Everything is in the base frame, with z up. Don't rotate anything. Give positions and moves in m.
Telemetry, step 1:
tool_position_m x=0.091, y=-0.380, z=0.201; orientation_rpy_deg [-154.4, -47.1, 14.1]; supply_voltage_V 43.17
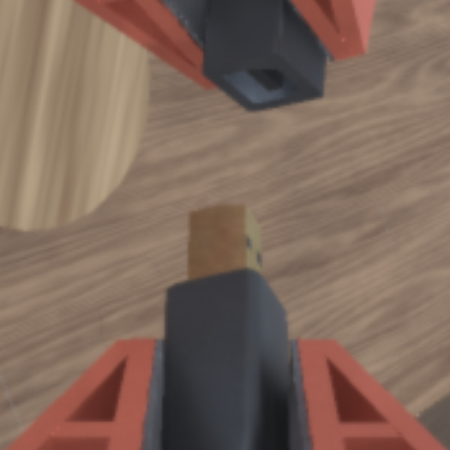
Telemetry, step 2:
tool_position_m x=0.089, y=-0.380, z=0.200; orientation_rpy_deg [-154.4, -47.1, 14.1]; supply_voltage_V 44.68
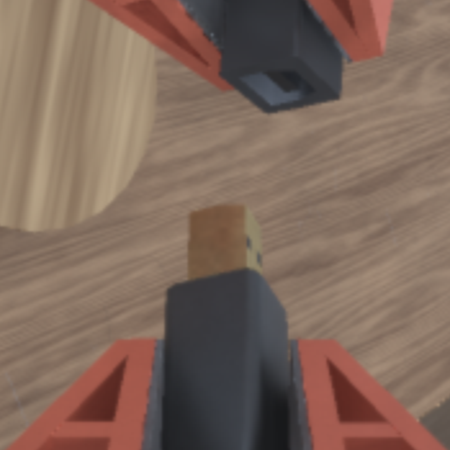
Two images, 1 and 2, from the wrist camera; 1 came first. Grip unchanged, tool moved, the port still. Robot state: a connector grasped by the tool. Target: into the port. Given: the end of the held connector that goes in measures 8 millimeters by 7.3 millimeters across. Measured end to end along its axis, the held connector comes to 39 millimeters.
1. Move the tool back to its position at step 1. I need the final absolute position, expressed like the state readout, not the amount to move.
x=0.091, y=-0.380, z=0.201
